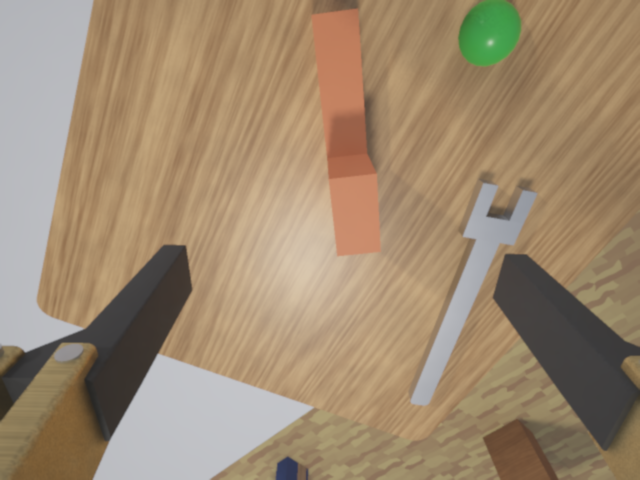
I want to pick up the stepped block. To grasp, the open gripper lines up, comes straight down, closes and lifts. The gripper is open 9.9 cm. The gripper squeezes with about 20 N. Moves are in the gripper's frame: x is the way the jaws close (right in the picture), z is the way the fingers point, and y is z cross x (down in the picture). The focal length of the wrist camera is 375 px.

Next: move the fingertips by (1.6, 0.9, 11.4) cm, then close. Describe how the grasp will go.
The fingers miss it, and close on air.

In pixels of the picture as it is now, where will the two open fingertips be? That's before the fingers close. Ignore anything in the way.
(277, 185) and (441, 190)

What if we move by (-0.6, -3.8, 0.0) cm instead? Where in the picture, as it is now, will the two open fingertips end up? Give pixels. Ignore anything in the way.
(152, 149) and (511, 160)

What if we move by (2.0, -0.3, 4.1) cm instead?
(267, 213) and (505, 219)

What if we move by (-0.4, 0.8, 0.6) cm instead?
(187, 277) and (474, 285)
